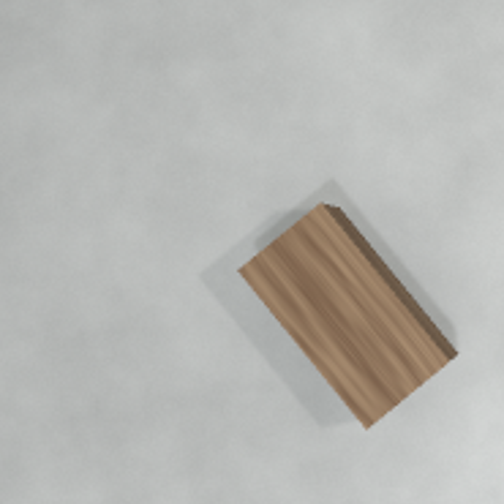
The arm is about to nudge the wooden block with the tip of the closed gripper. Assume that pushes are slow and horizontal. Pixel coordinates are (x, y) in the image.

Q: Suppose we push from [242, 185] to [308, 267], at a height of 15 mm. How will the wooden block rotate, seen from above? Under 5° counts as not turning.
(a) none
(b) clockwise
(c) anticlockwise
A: a
